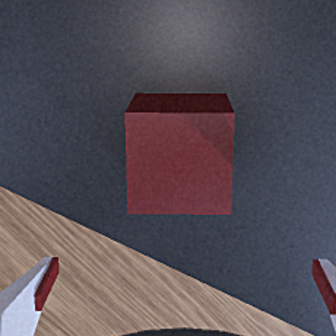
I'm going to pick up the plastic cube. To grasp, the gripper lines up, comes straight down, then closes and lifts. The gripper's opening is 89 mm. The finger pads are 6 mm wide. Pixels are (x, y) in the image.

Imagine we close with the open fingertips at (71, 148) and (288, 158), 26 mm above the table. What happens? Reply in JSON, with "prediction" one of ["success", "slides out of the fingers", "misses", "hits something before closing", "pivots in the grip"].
{"prediction": "success"}
